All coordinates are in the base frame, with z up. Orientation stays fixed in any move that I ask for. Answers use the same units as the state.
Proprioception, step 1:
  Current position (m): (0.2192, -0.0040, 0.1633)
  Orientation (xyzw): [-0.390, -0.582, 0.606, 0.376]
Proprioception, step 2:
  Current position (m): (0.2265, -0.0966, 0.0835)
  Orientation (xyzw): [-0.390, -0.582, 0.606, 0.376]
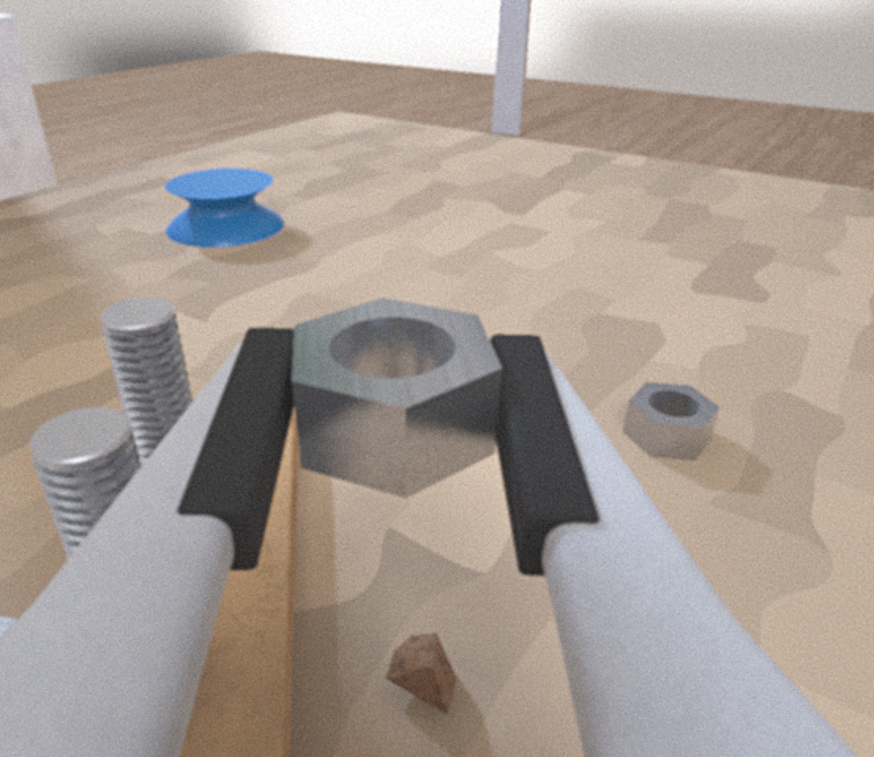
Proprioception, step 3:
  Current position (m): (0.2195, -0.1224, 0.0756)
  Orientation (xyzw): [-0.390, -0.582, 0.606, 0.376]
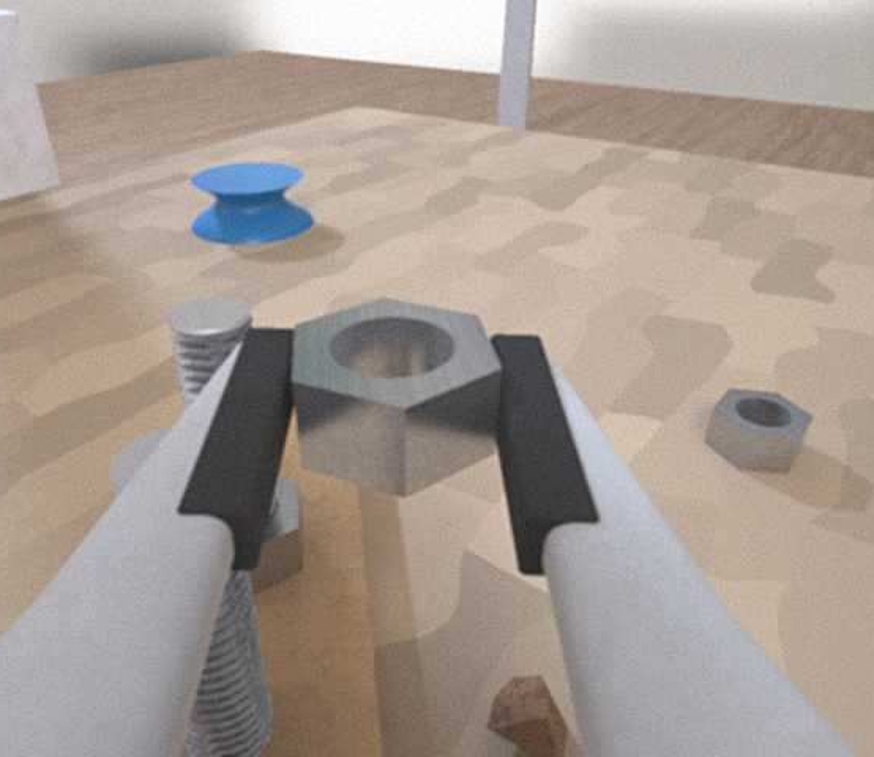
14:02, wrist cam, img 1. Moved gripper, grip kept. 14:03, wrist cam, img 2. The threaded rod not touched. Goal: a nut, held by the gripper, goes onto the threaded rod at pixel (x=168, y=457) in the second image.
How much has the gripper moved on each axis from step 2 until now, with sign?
(-0.0070, -0.0258, -0.0079)

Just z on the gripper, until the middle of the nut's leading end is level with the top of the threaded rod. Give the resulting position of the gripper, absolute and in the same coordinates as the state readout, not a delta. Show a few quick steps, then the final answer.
Now at (0.2195, -0.1224, 0.0756)
Move by (0.0000, 0.0000, -0.0014)
x: 0.2195 + 0.0000 = 0.2195
y: -0.1224 + 0.0000 = -0.1224
z: 0.0756 - 0.0014 = 0.0742
Answer: (0.2195, -0.1224, 0.0742)
